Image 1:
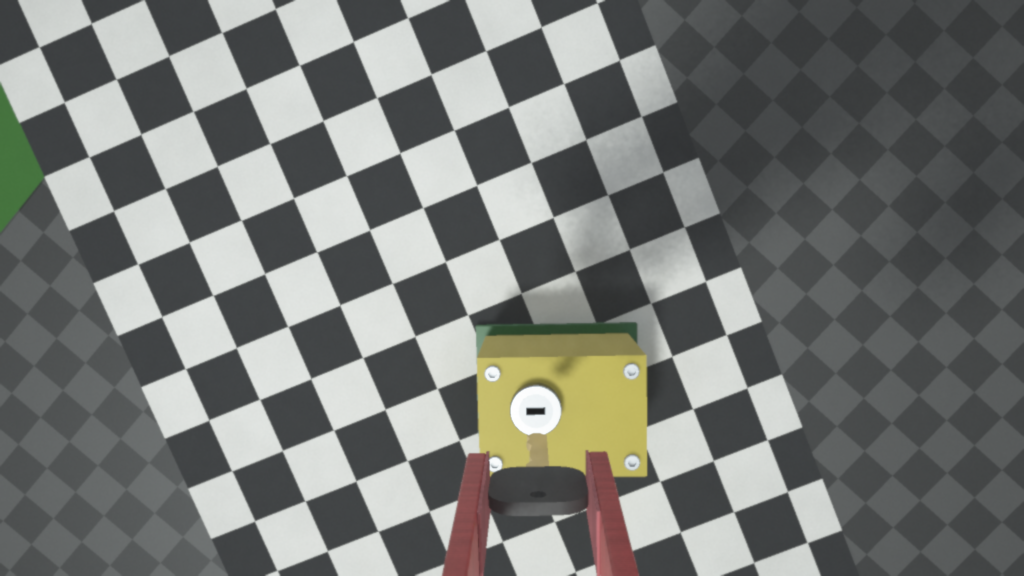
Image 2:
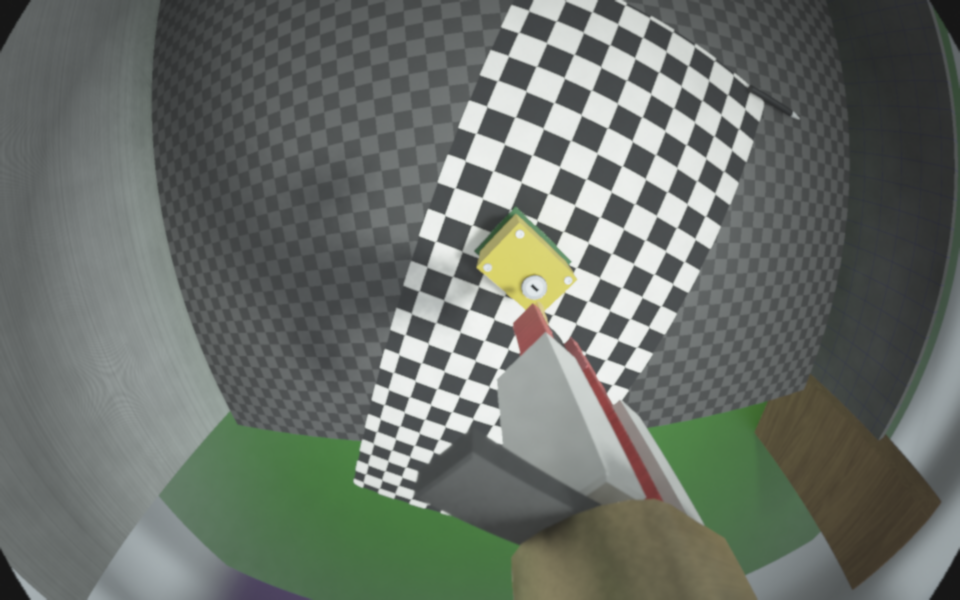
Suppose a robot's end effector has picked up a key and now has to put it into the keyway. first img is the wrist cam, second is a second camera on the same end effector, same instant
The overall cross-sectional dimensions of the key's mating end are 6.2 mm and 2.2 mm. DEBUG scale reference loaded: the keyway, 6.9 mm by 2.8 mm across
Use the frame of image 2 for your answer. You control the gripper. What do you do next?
It's lined up and straight, so slide it straight in.
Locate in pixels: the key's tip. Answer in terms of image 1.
(536, 435)
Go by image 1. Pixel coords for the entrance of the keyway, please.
(535, 411)
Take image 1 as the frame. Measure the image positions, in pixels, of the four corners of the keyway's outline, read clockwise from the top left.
(525, 407), (545, 407), (545, 415), (526, 415)
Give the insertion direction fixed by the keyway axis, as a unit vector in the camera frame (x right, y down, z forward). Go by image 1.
[0.03, -0.09, 1.00]
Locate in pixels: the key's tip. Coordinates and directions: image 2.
(538, 303)
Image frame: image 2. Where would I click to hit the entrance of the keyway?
(534, 288)
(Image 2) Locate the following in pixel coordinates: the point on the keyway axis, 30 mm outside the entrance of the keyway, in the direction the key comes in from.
(539, 304)
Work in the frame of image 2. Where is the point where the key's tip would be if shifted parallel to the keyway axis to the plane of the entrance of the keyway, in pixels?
(534, 288)
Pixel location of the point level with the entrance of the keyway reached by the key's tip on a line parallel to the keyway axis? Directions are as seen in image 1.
(535, 410)
